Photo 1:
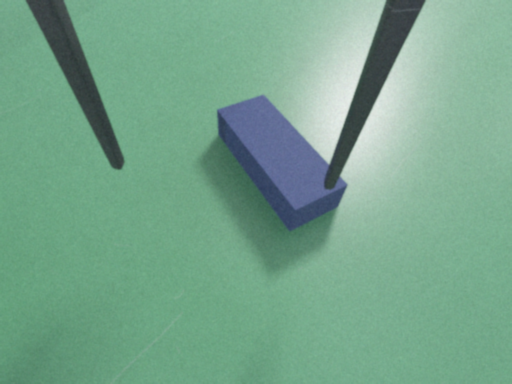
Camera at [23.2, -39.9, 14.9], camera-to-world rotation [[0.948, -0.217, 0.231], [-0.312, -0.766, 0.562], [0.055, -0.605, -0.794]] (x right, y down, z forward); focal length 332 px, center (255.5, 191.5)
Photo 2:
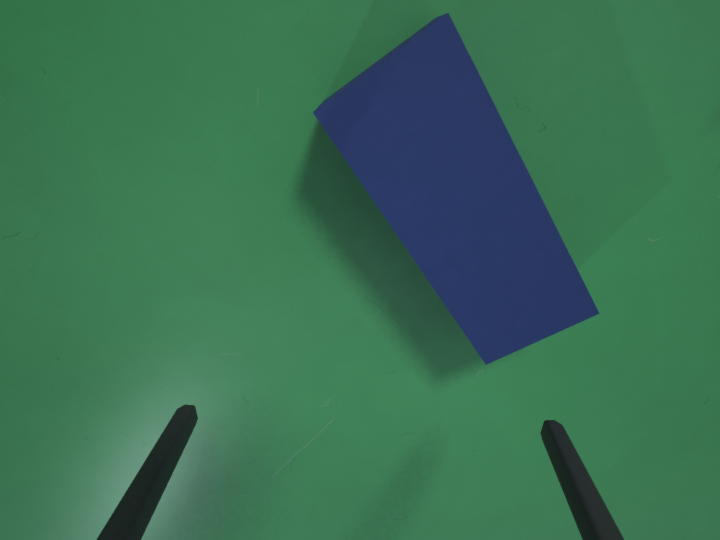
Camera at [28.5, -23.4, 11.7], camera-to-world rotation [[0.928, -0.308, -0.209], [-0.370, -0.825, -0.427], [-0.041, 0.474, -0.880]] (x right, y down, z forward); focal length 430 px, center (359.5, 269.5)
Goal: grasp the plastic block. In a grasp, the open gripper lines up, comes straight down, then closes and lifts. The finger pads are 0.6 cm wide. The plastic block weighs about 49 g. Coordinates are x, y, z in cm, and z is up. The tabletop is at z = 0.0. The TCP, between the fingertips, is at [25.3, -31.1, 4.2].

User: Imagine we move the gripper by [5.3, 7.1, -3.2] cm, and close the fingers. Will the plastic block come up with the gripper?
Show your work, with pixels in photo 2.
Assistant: Open fingertips: [284, 21] and [682, 28]
Their height above the table: 1.0 cm
Way in: clear.
The fingers overlap it by 1.0 cm from their tips.
They only catch its edge, so the first finger pushes it aside.
Answer: No
